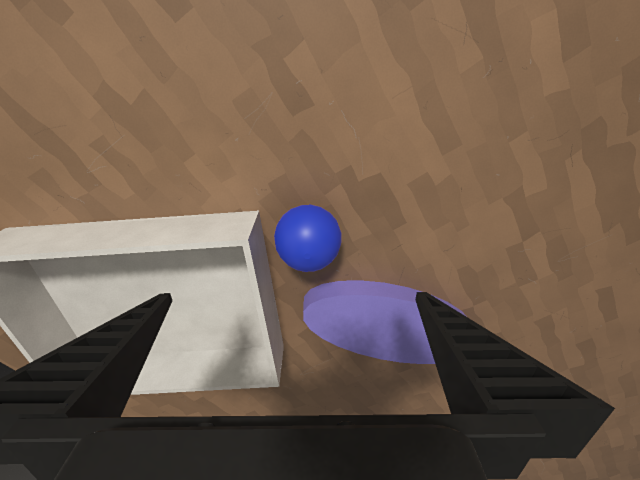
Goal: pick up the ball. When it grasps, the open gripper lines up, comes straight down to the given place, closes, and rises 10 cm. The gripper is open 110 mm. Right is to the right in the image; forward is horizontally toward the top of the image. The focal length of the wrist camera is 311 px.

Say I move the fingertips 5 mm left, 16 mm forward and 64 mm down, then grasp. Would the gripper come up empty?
Yes
